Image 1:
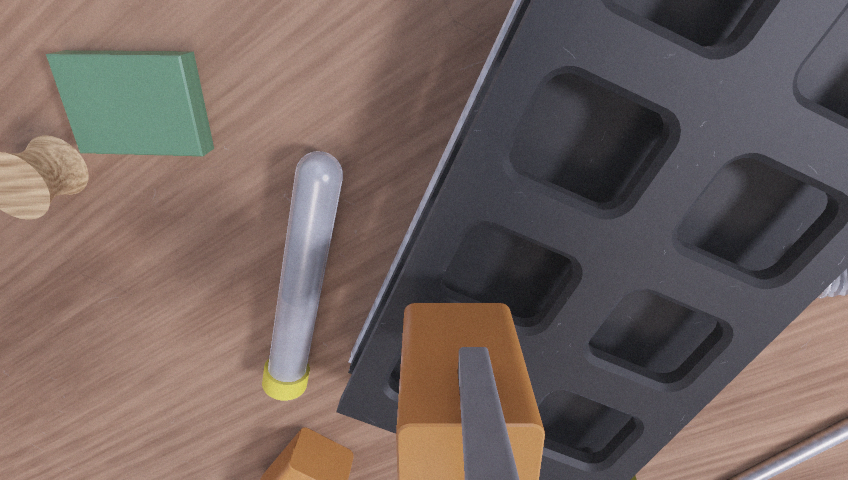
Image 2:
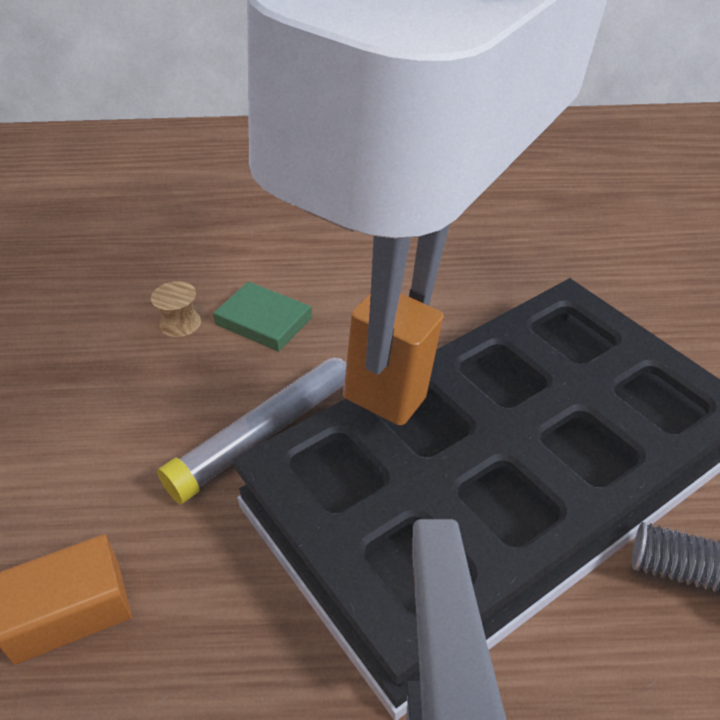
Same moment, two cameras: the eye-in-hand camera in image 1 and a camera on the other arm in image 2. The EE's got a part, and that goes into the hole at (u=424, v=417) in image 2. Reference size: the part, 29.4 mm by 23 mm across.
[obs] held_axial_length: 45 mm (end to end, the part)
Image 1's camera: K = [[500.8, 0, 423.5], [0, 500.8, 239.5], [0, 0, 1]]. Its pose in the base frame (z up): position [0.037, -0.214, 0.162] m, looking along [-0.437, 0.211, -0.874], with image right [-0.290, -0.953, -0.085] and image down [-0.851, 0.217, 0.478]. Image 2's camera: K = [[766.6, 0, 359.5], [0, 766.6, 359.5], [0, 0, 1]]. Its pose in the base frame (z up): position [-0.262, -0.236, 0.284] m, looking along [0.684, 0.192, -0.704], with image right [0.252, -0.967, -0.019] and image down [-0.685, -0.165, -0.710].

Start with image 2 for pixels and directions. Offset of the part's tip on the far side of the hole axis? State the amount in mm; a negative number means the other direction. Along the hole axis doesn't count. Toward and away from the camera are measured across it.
-2
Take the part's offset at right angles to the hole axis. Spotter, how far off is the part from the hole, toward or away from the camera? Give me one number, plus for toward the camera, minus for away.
+2 mm
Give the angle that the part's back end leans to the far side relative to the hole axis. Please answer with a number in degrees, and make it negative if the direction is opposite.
1
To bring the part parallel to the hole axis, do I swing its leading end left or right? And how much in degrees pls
right, 6°
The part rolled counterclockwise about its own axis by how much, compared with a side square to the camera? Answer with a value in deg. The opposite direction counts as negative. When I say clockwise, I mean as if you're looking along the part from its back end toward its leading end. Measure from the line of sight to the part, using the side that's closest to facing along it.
-23
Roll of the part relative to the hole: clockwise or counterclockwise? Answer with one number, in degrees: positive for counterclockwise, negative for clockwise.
23
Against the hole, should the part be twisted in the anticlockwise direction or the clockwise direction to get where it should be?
clockwise
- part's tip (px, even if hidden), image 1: (456, 336)
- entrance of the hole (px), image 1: (506, 282)
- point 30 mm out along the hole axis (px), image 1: (513, 348)
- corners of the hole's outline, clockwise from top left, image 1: (474, 221), (583, 267), (534, 336), (433, 295)
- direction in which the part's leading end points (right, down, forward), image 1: [0.00, -0.42, 0.91]
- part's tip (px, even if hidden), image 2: (384, 395)
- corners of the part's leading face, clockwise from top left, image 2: (368, 365), (427, 394), (401, 426), (341, 396)
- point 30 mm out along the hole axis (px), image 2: (427, 368)
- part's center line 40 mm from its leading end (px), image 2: (396, 323)
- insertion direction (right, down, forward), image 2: [0.02, 0.71, 0.70]
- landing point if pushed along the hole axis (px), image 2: (384, 418)
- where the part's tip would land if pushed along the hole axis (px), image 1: (457, 305)
